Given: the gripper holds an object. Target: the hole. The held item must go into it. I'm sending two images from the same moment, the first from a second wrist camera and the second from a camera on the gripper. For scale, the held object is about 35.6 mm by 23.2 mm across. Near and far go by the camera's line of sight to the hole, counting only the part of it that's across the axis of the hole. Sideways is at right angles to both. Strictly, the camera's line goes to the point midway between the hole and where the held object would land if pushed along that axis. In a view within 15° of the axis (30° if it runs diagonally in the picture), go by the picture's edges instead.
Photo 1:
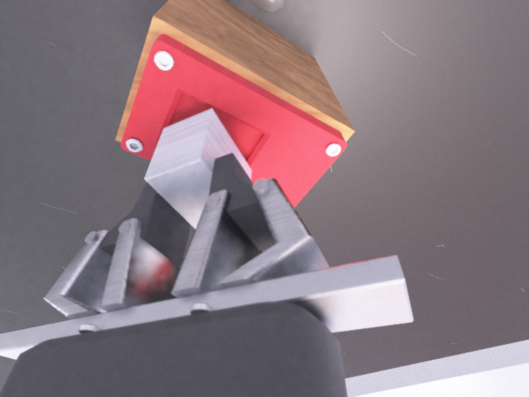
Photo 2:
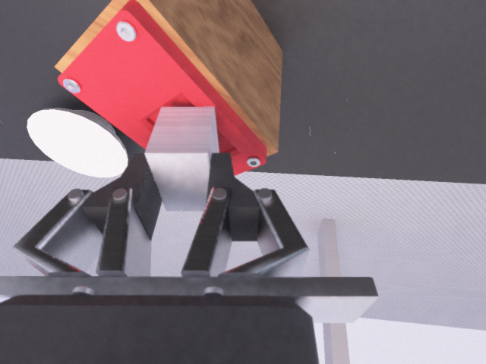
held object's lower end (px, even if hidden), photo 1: (210, 149)
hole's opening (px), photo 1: (212, 140)
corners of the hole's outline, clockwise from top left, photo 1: (180, 94), (264, 136), (237, 177), (159, 145)
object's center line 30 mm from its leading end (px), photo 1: (200, 200)
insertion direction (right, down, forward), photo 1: [-0.05, -0.67, 0.74]
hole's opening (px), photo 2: (191, 137)
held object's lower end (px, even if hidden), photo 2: (193, 138)
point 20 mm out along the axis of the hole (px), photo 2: (182, 168)
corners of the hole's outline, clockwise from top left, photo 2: (144, 122), (181, 97), (236, 152), (199, 168)
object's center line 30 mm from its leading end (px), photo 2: (184, 184)
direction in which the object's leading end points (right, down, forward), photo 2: [0.01, -0.74, 0.67]
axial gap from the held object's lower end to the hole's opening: 2.5 mm
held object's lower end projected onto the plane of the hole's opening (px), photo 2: (195, 134)
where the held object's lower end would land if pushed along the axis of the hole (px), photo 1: (211, 146)

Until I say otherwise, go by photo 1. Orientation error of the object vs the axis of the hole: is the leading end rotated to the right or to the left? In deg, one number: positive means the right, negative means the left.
+2.0

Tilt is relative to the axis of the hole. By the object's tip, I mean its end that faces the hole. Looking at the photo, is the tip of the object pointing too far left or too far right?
It's pointing too far right.

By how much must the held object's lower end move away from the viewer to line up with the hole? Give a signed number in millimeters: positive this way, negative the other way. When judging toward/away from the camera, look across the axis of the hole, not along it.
-3.0

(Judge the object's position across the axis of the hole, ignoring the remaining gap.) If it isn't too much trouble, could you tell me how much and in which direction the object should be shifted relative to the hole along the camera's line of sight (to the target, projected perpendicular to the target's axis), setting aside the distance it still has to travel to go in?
3.0 mm toward the camera

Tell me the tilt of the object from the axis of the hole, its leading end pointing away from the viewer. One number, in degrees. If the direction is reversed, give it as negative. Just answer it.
-6.9

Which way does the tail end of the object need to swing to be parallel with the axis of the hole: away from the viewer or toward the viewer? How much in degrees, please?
toward, 6.9°

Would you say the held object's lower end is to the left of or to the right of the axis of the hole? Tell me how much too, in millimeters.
left, 0.2 mm

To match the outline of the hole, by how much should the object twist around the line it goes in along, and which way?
Anticlockwise, 35.5°.

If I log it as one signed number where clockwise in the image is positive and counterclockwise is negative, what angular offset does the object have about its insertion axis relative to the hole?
35.5°

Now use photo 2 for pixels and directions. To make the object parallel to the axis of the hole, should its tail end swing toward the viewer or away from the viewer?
away

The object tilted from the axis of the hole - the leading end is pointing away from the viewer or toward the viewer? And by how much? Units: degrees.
away, 6.1°
